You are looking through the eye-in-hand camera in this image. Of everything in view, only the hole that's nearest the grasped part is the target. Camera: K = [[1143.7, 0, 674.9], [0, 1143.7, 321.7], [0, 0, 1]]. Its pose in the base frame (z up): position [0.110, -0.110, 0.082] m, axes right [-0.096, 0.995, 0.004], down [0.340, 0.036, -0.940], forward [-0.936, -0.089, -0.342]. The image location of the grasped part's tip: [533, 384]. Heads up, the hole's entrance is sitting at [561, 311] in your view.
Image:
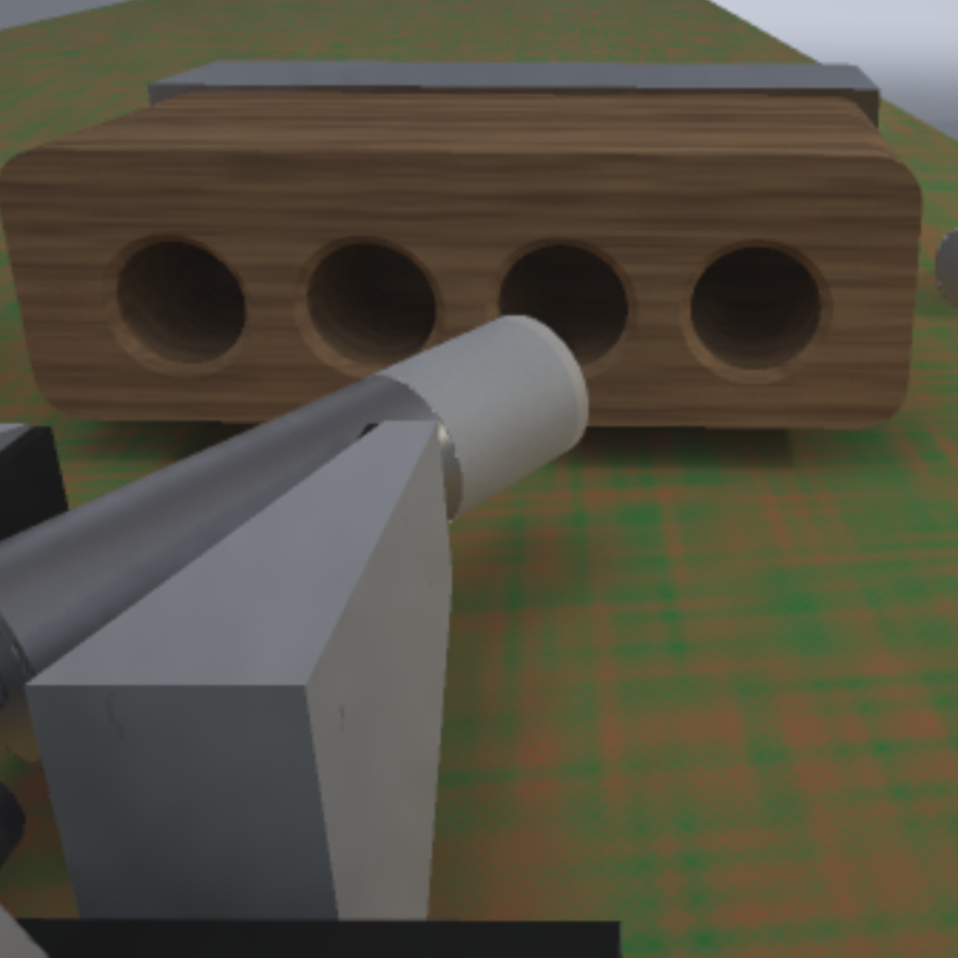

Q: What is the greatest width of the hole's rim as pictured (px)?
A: 132 px

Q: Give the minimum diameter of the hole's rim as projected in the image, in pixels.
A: 122 px

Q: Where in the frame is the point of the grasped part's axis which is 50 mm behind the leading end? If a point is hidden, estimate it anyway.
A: [158, 581]

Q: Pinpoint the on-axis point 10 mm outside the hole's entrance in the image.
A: [553, 335]

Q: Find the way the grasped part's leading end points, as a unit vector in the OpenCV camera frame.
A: [0.59, -0.32, 0.75]

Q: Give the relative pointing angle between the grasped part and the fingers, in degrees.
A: 35 degrees

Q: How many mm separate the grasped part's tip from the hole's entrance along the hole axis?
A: 27 mm

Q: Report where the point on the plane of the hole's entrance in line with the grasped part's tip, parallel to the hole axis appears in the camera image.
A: [559, 310]

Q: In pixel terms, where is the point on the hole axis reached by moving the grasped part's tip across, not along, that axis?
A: [536, 384]

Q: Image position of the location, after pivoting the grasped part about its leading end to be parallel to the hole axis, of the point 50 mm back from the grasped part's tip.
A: [450, 623]

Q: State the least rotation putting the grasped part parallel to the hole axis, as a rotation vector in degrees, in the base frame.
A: [0, -3, 35]

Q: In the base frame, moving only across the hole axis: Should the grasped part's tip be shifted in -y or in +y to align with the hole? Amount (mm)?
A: 0 mm

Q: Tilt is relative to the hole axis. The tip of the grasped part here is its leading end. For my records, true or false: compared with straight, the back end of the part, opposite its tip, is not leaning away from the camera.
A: False

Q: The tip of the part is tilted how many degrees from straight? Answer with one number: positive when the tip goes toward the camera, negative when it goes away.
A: +16°

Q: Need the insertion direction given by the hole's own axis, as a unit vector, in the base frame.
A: [-1.00, -0.08, 0.00]

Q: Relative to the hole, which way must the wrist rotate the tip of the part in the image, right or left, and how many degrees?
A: Left, 31 degrees

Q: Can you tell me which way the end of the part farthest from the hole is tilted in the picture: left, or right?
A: Left

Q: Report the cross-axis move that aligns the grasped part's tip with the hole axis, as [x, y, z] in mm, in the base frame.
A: [0.0, 0.4, 0.0]
